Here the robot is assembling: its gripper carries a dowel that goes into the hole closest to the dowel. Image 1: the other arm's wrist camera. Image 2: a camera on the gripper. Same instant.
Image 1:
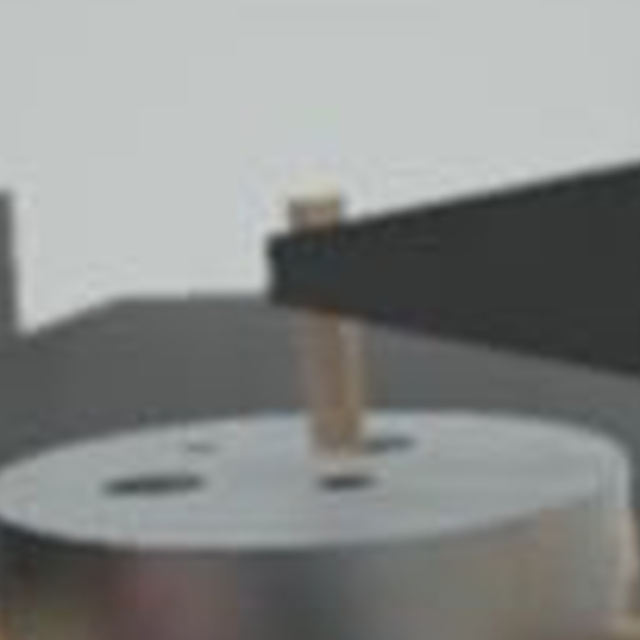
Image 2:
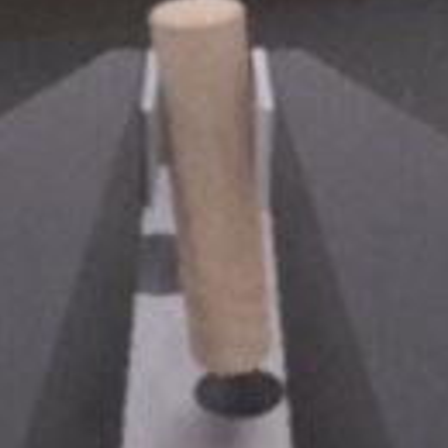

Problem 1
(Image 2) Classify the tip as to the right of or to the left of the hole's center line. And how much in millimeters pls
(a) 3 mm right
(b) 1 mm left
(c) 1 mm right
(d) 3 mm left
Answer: b
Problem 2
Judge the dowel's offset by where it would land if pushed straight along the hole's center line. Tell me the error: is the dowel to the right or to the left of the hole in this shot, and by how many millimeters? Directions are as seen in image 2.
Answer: To the left, 1 millimeter
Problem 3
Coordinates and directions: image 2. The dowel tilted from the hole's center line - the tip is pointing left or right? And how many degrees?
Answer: right, 5 deg
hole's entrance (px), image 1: (344, 481)
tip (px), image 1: (339, 448)
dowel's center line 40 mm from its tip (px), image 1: (316, 216)
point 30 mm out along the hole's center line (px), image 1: (335, 308)
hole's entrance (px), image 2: (239, 391)
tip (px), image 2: (231, 352)
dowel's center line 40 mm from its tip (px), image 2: (199, 42)
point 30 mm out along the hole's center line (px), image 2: (242, 177)
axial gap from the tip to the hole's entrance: 6 mm
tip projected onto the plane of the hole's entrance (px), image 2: (231, 390)
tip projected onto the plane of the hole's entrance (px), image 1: (341, 482)
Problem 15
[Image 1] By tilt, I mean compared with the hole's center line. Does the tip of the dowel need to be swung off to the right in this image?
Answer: No.
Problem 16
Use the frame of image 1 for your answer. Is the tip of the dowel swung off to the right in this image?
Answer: Yes.
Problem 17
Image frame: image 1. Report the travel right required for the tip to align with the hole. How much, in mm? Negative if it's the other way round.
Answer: 1
